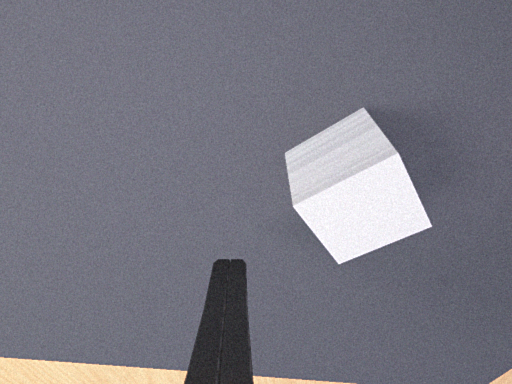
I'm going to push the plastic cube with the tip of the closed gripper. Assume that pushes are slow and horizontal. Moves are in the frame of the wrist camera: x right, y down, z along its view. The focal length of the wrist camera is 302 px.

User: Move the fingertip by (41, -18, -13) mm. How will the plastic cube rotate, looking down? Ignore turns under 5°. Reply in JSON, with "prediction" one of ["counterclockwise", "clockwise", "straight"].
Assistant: {"prediction": "counterclockwise"}

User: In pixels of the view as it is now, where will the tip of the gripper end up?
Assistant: (362, 214)

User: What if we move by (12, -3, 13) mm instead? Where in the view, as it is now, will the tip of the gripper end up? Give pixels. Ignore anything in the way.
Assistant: (264, 246)

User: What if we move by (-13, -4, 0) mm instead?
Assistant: (192, 250)

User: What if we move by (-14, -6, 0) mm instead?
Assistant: (188, 244)
